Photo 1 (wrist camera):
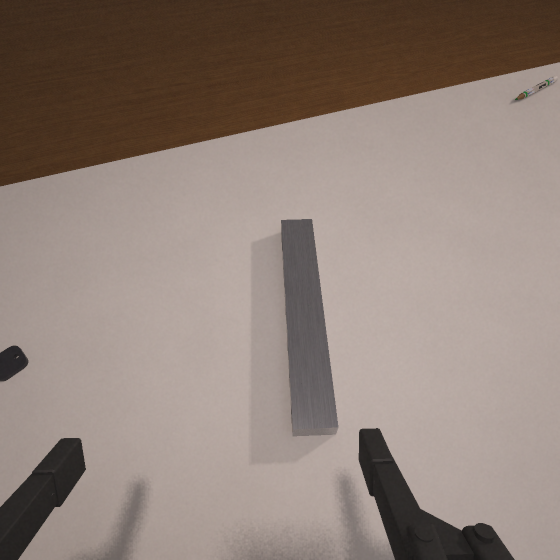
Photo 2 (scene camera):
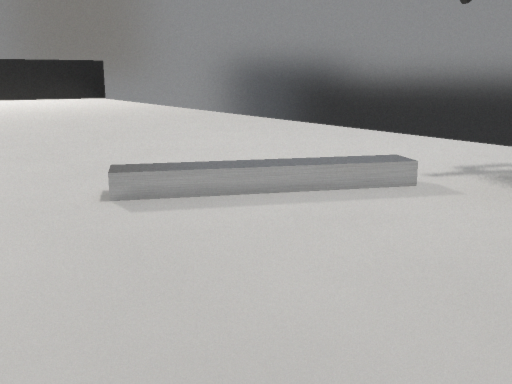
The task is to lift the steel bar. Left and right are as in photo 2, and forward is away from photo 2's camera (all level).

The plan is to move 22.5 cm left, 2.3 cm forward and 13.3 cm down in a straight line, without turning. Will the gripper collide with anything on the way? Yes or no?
Yes
